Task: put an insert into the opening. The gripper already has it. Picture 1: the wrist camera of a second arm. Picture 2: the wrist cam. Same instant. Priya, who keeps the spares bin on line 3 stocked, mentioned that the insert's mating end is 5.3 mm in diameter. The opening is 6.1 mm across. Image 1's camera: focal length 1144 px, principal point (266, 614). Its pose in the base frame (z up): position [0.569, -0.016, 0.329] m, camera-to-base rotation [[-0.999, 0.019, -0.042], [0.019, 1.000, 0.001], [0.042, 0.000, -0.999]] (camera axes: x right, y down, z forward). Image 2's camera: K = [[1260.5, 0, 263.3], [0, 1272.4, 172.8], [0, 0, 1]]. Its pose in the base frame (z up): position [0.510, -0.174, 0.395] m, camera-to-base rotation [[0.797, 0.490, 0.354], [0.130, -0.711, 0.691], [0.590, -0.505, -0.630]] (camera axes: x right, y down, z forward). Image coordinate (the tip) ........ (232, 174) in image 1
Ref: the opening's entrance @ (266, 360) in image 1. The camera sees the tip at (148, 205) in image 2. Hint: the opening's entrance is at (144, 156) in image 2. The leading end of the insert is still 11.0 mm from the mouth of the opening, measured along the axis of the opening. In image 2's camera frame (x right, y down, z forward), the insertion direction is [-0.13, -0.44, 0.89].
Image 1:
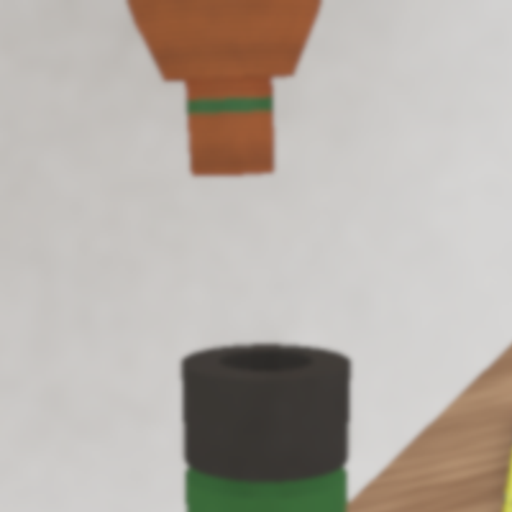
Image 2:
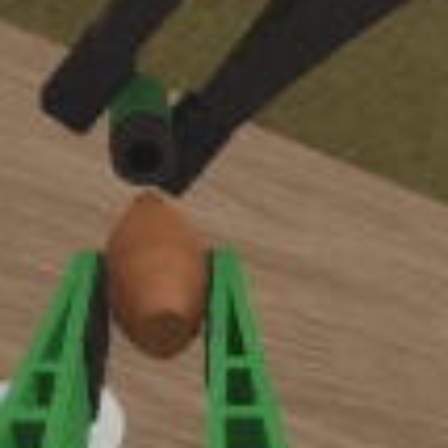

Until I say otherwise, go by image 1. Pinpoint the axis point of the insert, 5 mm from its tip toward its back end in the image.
(229, 86)
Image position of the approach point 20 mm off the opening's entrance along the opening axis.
(266, 8)
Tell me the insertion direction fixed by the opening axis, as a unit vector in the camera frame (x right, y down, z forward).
[0.00, 0.91, 0.42]
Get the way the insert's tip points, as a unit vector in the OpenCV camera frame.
[0.04, 0.92, 0.40]
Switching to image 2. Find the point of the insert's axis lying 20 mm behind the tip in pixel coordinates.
(156, 275)
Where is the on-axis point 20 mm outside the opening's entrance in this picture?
(149, 214)
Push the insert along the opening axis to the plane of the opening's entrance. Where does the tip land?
(145, 174)
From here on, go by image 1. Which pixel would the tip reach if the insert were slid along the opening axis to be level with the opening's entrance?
(235, 352)
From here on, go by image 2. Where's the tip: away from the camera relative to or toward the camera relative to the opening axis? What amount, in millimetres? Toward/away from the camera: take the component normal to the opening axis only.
3.2 mm away
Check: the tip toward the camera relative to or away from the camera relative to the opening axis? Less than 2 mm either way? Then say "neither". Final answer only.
away
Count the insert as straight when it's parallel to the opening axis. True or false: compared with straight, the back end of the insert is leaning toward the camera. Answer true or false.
false
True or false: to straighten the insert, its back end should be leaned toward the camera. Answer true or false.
true
